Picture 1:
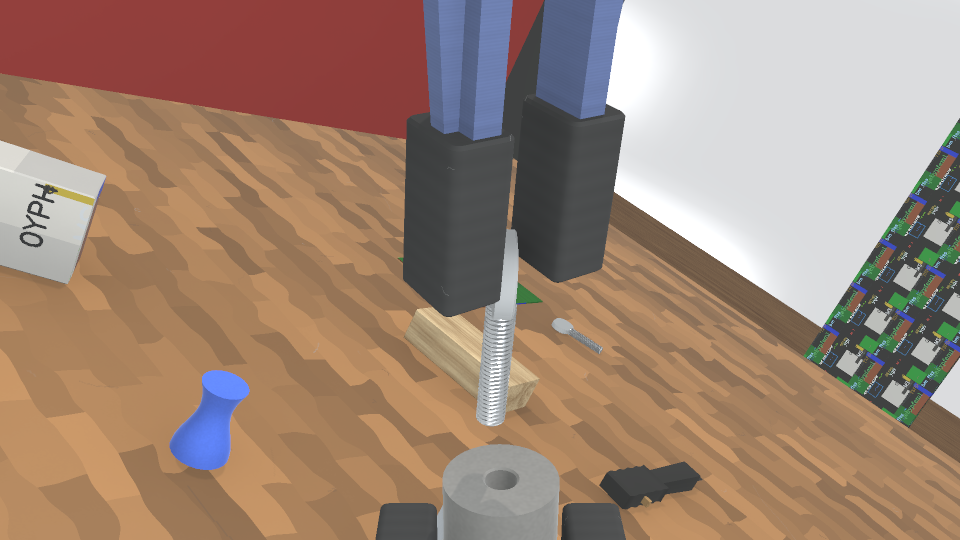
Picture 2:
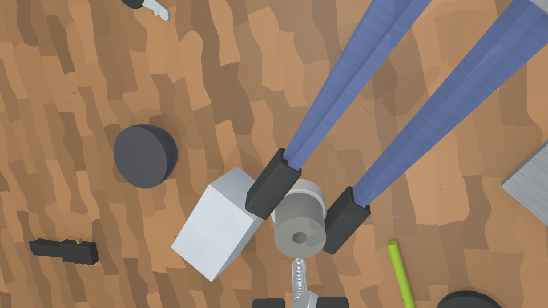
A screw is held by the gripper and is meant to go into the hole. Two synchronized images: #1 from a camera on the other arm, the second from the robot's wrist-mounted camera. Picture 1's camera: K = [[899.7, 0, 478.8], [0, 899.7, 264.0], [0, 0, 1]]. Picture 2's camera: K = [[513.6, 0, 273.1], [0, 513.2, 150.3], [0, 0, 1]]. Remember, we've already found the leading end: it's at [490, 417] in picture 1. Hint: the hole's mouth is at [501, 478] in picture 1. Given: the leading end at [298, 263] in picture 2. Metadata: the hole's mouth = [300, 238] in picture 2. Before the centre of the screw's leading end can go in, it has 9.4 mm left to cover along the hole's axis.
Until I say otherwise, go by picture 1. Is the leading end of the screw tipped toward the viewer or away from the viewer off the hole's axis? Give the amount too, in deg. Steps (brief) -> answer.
If it were straight, the screw would be seen about 57° from end-on
It's seen about 52° from end-on
Its tail end leans 57 - 52 = 5° toward the viewer, so its leading end points away from the viewer
Answer: 5 deg away
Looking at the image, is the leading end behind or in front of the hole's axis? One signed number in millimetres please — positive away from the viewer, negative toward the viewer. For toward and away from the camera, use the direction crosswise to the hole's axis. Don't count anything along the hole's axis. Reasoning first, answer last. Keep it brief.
Picture 1: leading end at [490, 417], hole at [501, 478]
Picture 2: leading end at [298, 263], hole at [300, 238]
Let g be the gap along the axis, d the offset away from picture 1's camera, and s the offset to the right in picture 1
s ≈ -1.9 mm
In picture 1 it looks 9.8 mm out along the axis: 0.8 g + 0.6 d = 9.8
In picture 2 it looks -0.9 mm across the axis (right is positive): -0.6 d - 0.8 s = -0.9
Solving: g = 9.2 mm, d = 4.0 mm
Answer: 4.0
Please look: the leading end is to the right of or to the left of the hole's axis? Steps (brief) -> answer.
Leading end at [490, 417], hole at [501, 478]
Gap along the axis ≈ 9.4 mm
Pushed straight in, it lands at [490, 464]
Its miss has a component of 11.1 px to the left
Scale that way ≈ 5.89 px/mm
Offset = 11.1 / 5.89 = 1.9 mm
Answer: left
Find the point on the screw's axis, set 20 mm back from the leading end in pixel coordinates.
[500, 316]
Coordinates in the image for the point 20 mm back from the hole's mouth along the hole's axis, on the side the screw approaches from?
[502, 375]
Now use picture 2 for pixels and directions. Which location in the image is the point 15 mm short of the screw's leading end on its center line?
[299, 289]
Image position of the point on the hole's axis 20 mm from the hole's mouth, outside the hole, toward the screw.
[301, 274]
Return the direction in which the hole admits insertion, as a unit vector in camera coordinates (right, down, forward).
[0.01, -0.47, 0.88]
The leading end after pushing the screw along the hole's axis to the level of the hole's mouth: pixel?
[298, 247]
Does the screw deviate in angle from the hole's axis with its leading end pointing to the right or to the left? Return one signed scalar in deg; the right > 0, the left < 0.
1
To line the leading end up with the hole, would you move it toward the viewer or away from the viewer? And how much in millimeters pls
4.3 mm toward
